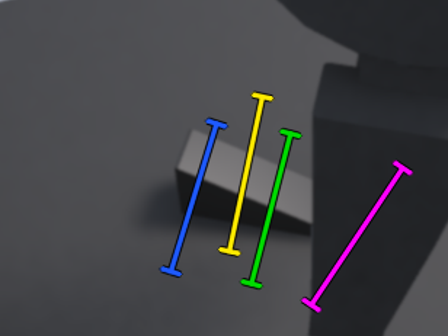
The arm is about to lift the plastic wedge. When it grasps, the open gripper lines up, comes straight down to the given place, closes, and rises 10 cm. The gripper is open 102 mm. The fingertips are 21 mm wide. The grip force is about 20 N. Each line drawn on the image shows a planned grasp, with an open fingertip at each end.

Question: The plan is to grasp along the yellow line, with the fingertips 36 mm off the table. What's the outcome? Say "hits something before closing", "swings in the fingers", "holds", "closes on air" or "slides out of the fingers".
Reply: closes on air
